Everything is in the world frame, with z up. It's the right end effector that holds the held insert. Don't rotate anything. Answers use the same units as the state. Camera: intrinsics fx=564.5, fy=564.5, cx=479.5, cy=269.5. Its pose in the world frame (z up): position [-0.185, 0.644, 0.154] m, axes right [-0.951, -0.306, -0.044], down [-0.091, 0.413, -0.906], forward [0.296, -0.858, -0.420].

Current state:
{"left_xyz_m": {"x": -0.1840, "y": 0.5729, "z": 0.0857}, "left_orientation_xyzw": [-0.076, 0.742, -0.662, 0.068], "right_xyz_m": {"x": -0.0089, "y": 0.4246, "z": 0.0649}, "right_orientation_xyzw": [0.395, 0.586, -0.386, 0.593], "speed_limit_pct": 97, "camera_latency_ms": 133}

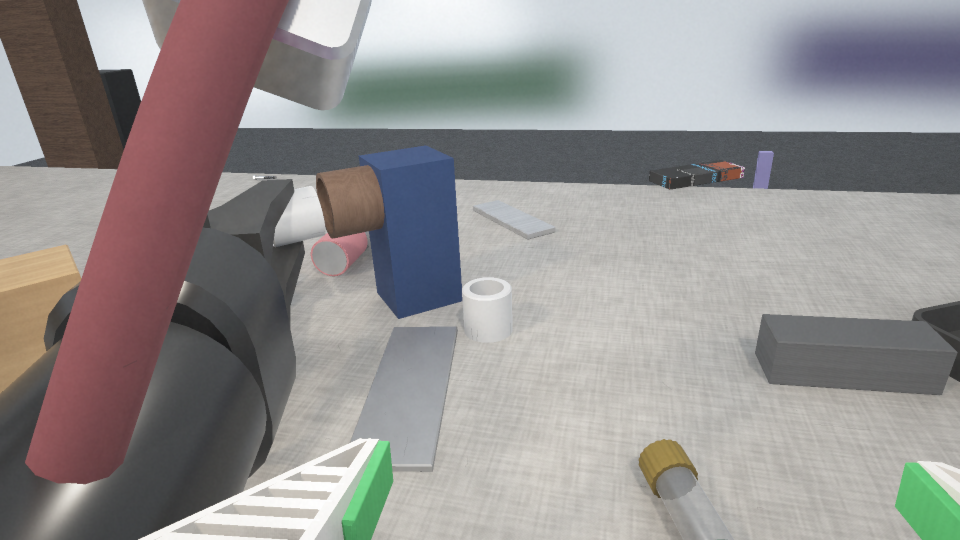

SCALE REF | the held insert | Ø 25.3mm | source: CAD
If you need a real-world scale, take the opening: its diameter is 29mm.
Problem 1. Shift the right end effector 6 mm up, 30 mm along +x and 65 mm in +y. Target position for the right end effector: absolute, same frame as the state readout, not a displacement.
{"x": 0.0211, "y": 0.4896, "z": 0.0709}
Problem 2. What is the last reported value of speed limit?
97%
